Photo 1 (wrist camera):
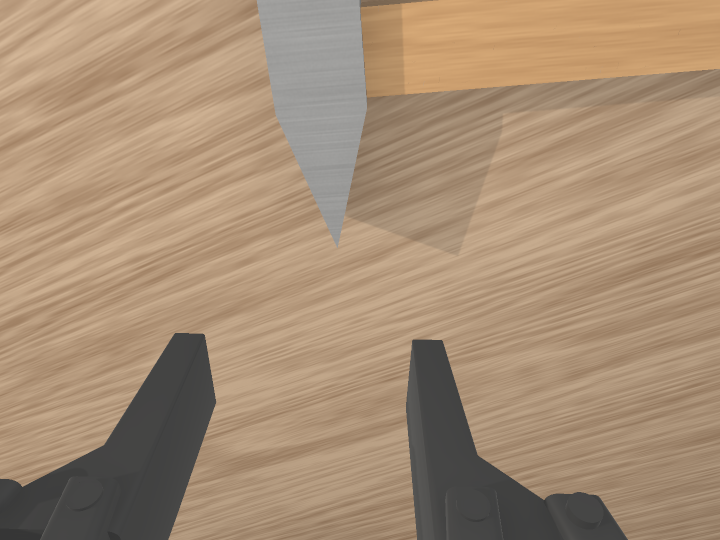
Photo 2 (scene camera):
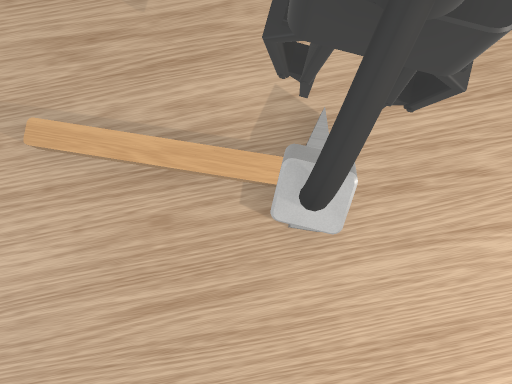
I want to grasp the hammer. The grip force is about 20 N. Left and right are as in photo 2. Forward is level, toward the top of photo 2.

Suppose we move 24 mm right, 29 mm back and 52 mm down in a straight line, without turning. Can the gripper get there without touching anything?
Yes
